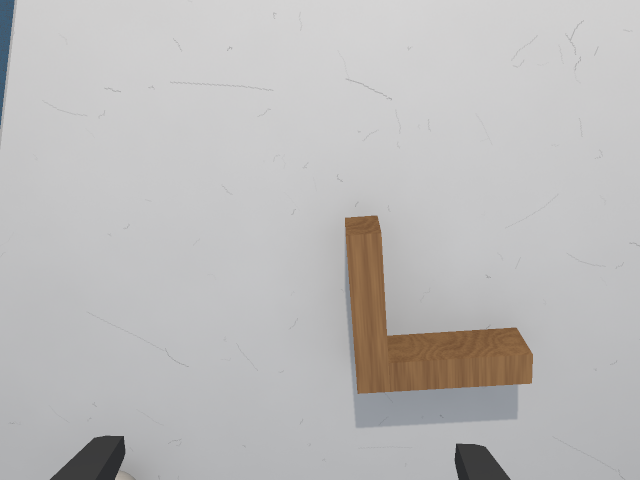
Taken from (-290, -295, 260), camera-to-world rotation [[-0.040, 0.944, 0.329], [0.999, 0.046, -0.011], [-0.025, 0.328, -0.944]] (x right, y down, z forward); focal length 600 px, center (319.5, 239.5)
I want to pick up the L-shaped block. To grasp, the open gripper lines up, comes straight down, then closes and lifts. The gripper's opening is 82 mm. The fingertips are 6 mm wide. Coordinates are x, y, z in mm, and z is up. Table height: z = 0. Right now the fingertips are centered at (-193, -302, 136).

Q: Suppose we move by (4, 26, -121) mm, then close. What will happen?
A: It's held firmly, and lifts cleanly.

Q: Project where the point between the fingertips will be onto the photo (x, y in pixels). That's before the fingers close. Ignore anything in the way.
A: (367, 278)

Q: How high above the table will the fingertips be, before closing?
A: 15 mm
